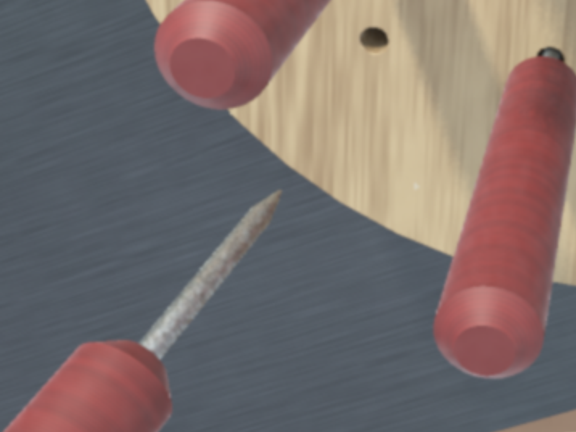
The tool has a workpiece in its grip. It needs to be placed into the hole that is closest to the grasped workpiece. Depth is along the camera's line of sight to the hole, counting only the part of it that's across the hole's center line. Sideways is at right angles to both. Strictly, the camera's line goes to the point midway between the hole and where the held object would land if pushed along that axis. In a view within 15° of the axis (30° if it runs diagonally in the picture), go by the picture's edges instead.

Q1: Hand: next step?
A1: Tilt the workpiece's back end 7 deg right and 19 deg toward the camera, pivoting on its tip. Then slide it straight in.
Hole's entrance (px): (374, 40)
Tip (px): (280, 190)
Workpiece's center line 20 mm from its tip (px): (132, 371)
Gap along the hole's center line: 32.8 mm
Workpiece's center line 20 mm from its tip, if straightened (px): (189, 341)
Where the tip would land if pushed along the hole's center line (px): (372, 38)
